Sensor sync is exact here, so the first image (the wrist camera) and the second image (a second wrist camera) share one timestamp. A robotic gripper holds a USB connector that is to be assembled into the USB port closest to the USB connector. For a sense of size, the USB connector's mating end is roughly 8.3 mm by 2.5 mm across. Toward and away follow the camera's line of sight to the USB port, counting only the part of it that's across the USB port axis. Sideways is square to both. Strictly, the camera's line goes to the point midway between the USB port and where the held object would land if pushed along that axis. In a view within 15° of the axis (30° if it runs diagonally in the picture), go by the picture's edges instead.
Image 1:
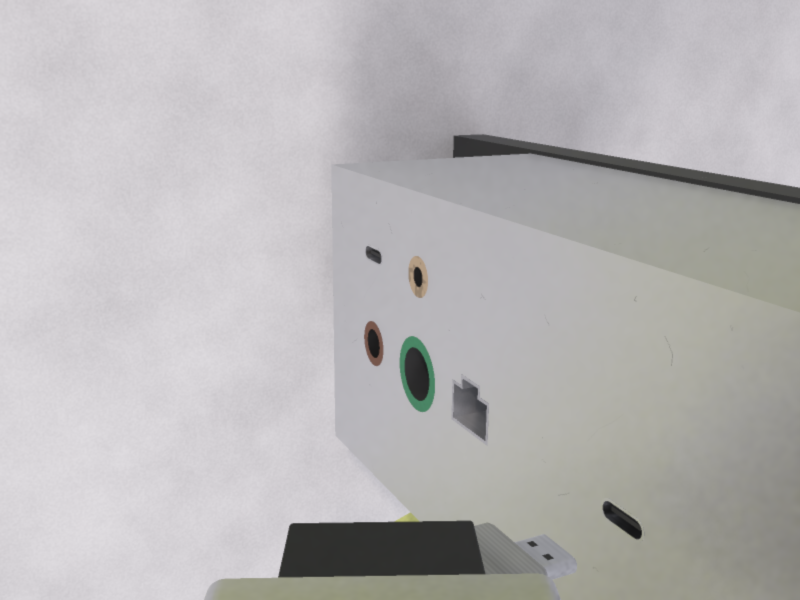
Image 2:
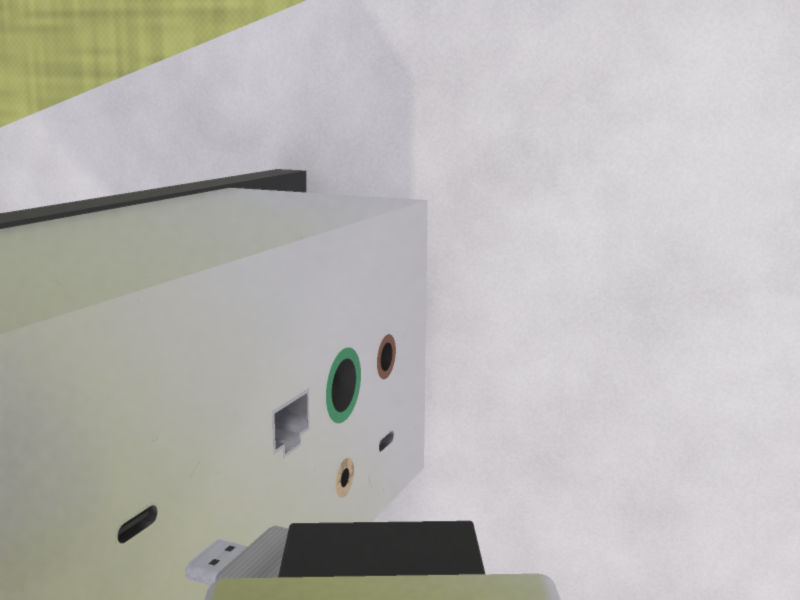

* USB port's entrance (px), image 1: (621, 519)
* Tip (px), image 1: (559, 552)
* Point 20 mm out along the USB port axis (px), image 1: (508, 552)
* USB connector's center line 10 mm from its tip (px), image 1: (498, 570)
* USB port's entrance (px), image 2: (137, 523)
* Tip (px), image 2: (202, 558)
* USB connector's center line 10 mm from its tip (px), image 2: (264, 574)
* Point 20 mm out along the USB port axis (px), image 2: (254, 553)
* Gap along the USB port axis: 14 mm
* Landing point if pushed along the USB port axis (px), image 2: (121, 536)
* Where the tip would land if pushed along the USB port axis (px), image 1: (638, 529)
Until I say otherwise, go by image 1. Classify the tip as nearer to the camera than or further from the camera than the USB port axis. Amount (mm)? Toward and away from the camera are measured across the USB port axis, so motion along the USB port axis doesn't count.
Nearer, 3 mm
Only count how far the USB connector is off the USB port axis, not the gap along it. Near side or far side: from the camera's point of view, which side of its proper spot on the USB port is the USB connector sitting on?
Near side
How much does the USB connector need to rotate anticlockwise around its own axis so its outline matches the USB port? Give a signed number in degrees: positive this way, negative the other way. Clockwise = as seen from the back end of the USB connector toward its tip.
-1
